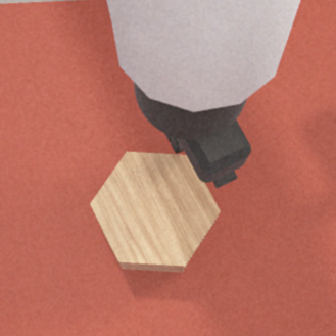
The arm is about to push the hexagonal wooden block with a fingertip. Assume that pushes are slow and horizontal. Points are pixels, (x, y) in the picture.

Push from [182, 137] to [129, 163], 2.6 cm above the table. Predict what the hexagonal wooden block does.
It slides, and turns counterclockwise by about 20° (seen from above).
